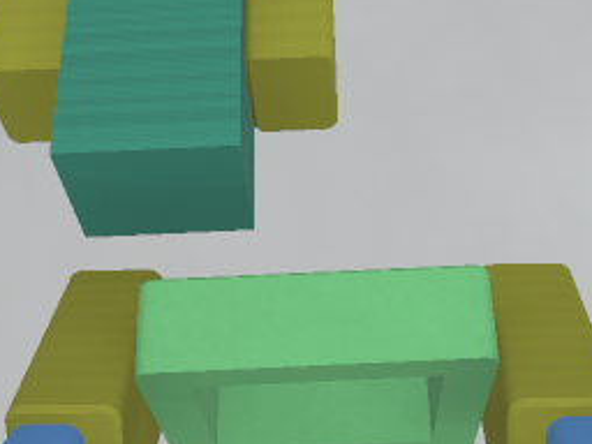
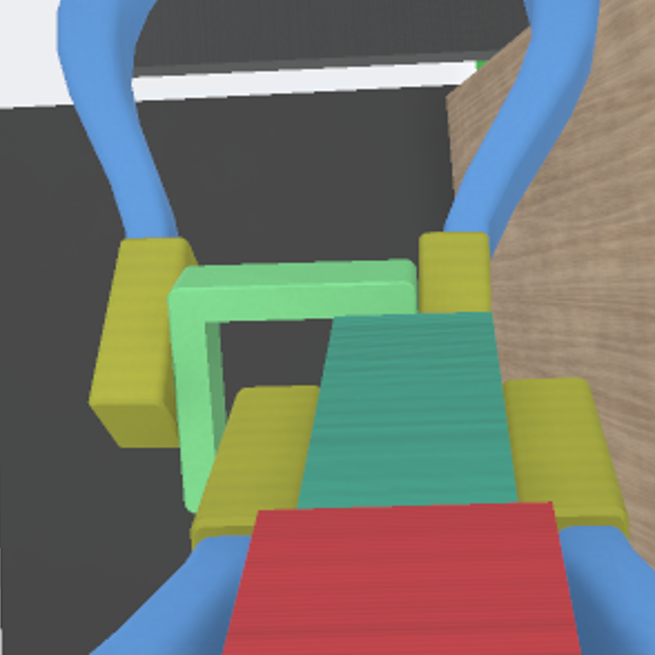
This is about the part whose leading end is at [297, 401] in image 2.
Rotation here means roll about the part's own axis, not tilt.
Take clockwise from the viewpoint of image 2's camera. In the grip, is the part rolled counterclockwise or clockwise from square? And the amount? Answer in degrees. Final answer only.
0.1° counterclockwise
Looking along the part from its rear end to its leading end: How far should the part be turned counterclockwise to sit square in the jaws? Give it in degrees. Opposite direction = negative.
0.1
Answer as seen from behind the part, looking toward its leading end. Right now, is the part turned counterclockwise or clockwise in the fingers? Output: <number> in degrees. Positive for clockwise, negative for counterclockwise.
0.1
